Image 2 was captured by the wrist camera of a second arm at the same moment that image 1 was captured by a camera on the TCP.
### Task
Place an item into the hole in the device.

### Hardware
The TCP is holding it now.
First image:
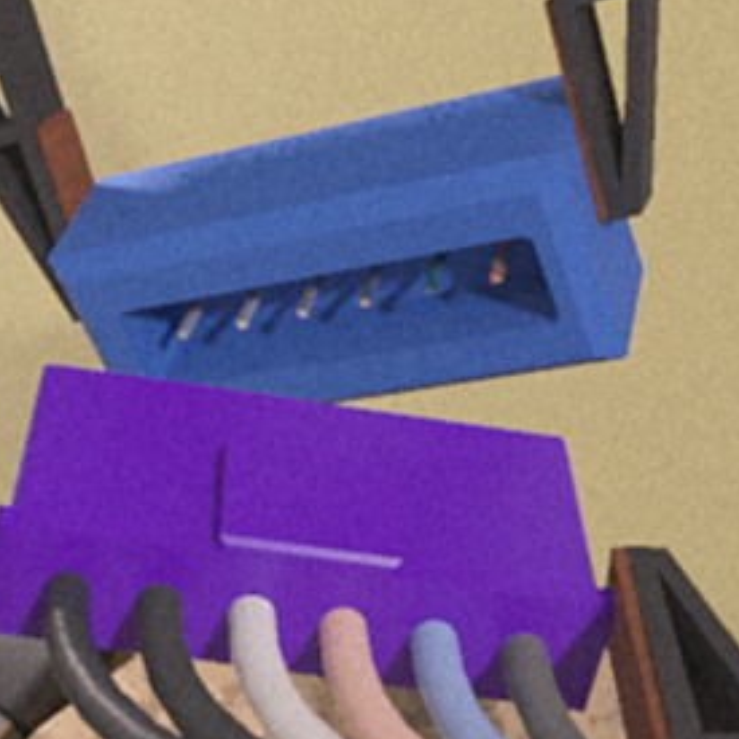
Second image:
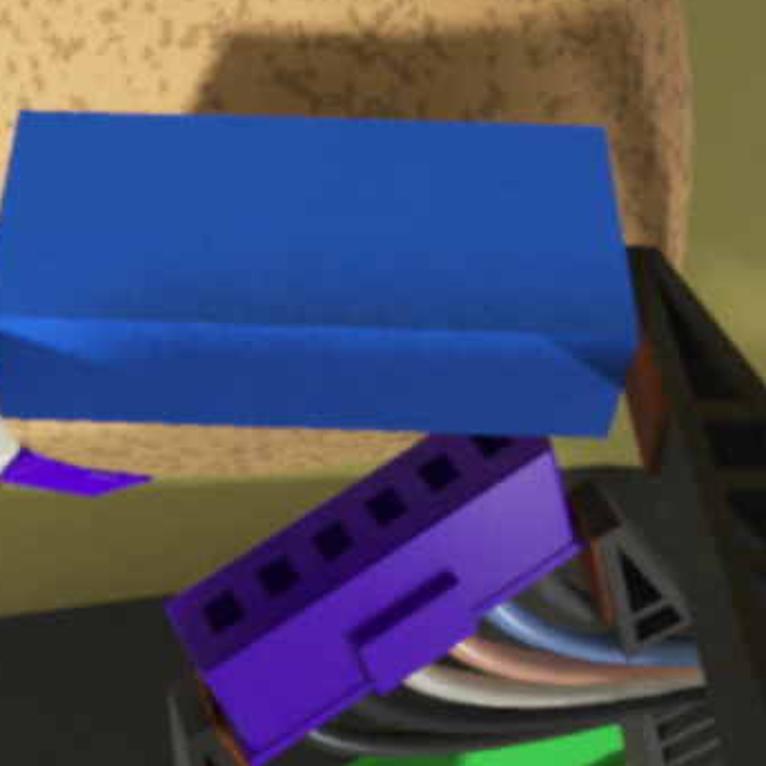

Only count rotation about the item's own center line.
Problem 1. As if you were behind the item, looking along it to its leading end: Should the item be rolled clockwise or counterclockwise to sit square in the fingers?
Counterclockwise
